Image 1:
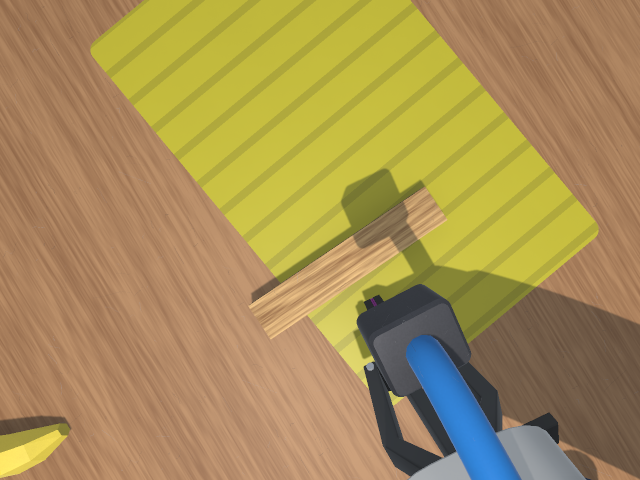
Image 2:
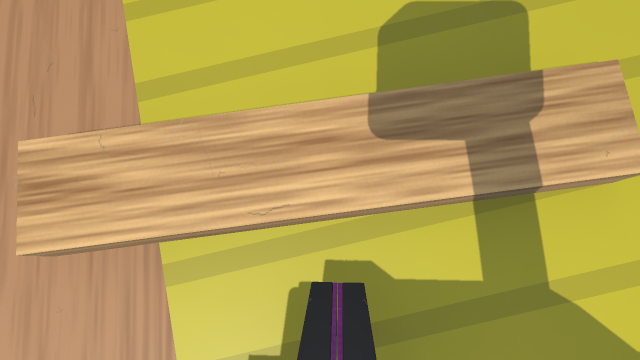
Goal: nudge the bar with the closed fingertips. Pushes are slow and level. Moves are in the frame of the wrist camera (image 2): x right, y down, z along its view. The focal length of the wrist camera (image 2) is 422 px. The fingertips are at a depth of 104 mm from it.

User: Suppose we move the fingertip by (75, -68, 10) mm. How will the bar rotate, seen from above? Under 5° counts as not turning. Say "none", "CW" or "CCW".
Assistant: CCW
